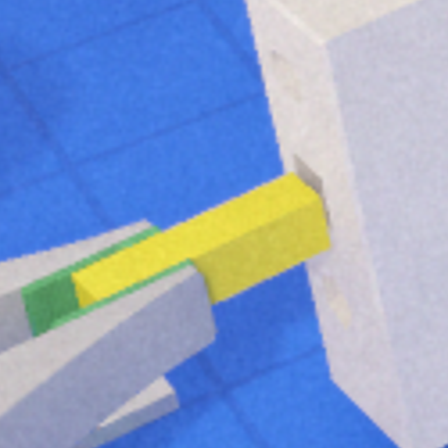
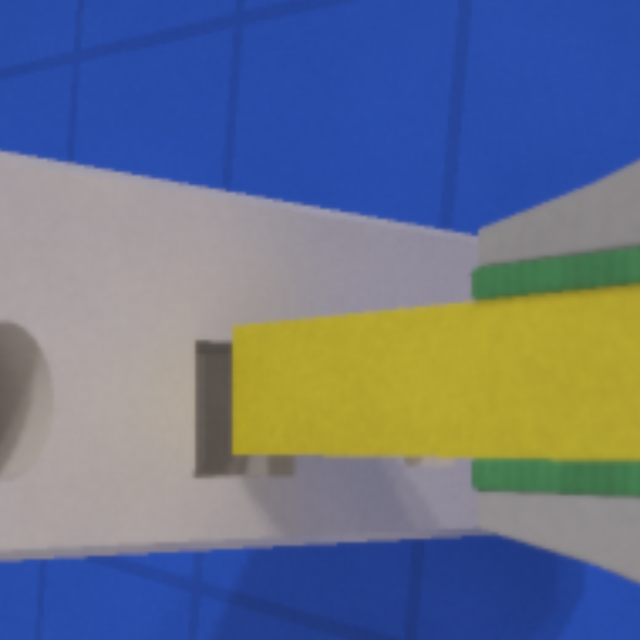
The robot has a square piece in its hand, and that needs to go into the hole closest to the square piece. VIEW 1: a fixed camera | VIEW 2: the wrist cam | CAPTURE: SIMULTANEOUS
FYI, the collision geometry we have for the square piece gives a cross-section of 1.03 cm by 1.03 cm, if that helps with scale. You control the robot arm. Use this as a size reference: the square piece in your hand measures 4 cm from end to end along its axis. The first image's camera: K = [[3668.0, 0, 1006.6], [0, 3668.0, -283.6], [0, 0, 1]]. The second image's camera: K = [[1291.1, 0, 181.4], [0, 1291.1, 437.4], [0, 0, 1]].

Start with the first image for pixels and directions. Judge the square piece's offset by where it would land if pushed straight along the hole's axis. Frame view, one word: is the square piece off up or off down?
down
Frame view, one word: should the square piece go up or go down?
up
